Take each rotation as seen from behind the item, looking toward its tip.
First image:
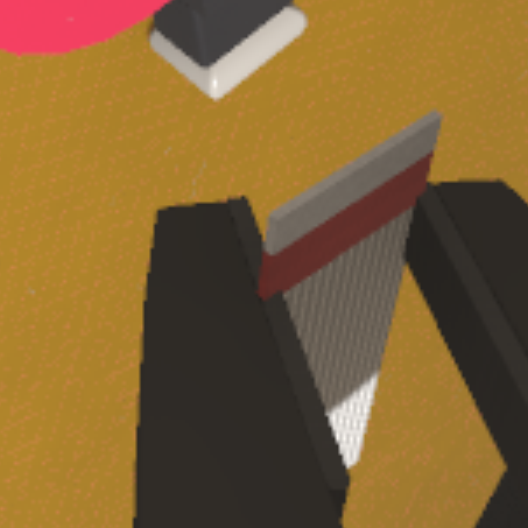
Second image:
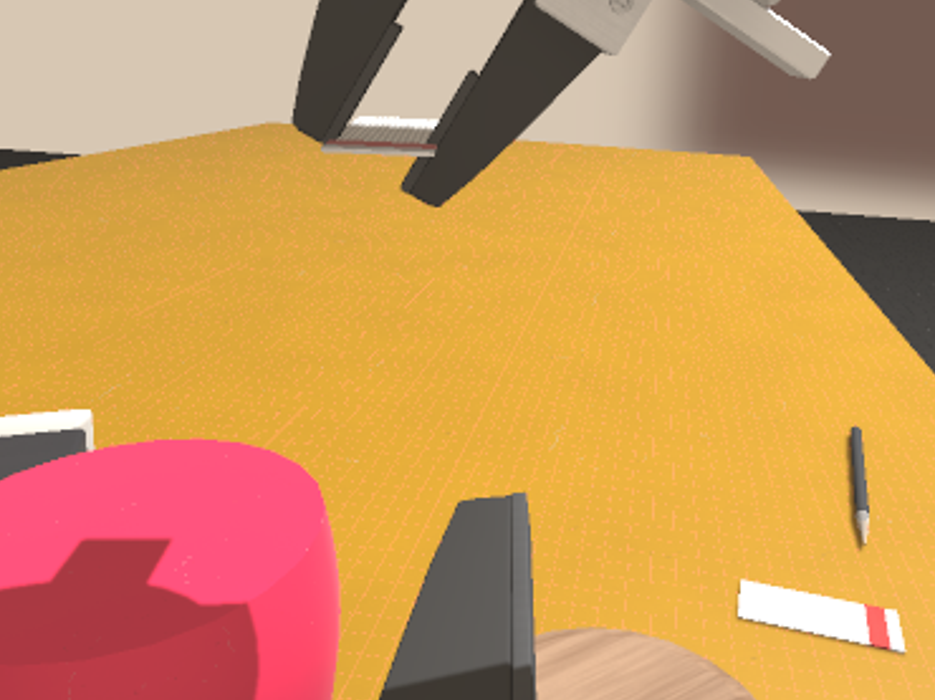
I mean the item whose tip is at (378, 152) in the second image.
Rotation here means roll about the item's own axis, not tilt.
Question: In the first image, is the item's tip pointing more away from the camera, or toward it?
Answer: toward

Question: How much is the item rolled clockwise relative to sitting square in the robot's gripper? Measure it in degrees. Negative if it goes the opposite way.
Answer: +29
